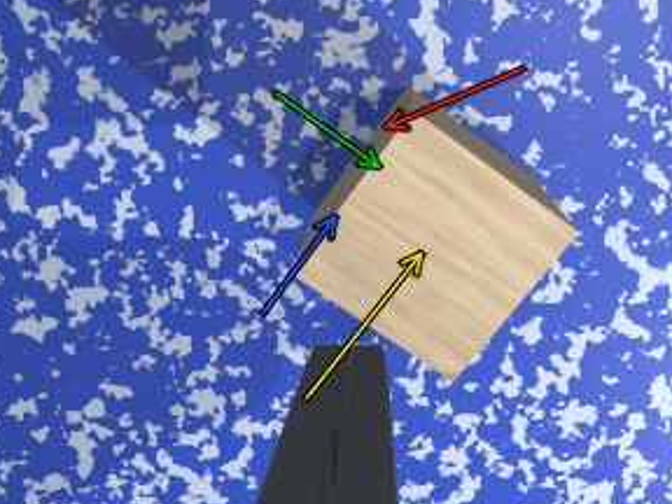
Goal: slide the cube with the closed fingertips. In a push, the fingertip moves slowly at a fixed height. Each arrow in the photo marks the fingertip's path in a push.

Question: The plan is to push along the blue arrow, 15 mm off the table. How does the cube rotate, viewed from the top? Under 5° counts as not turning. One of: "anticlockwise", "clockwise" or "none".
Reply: clockwise
